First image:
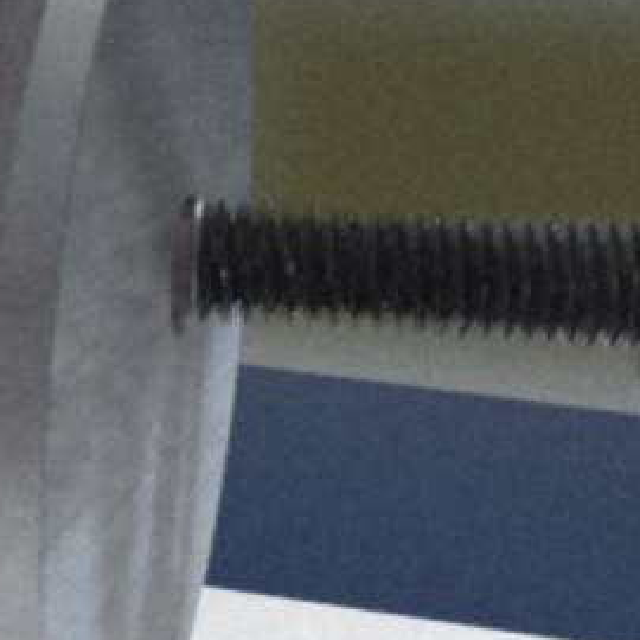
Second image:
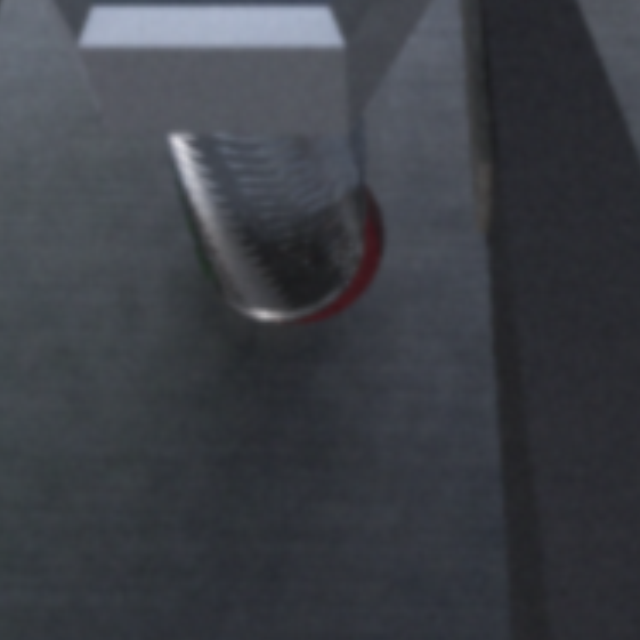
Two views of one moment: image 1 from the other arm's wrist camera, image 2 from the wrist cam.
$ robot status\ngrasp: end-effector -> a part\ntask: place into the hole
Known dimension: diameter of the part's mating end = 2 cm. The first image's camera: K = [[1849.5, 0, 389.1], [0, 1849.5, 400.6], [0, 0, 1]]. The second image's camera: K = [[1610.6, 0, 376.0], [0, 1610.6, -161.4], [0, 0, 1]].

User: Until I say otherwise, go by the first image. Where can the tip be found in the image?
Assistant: [194, 258]
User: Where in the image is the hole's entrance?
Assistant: [184, 266]
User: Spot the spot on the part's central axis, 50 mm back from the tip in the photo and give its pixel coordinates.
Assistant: [526, 278]
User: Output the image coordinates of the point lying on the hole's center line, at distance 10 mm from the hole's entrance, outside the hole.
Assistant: [251, 273]
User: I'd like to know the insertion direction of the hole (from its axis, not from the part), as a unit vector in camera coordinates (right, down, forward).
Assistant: [-0.99, -0.10, 0.06]
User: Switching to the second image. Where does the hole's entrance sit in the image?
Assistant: [294, 233]
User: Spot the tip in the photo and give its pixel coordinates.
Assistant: [281, 239]
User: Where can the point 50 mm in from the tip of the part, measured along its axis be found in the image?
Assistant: [254, 56]
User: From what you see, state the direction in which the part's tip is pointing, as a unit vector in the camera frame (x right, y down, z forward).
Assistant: [0.00, 0.54, 0.84]
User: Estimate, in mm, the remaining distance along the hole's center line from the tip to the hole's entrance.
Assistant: 1.1 mm
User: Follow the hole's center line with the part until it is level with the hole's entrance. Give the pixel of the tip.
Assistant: [281, 242]
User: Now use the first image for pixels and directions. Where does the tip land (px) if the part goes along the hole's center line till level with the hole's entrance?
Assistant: [187, 257]
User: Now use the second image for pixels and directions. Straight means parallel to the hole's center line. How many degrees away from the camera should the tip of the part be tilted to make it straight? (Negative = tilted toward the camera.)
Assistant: -2°
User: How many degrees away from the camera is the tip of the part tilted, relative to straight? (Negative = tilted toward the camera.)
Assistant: 2°
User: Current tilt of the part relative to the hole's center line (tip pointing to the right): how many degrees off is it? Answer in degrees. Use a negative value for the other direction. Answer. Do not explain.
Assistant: 5
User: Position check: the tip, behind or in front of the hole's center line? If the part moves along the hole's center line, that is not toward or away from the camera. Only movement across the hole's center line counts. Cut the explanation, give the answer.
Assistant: In front
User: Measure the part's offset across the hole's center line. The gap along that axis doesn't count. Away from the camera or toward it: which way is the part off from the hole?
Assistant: toward
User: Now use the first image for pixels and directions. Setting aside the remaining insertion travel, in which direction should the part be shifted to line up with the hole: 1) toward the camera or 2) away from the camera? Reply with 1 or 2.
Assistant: 1
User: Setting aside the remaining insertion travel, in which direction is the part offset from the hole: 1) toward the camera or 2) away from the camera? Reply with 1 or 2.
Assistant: 2
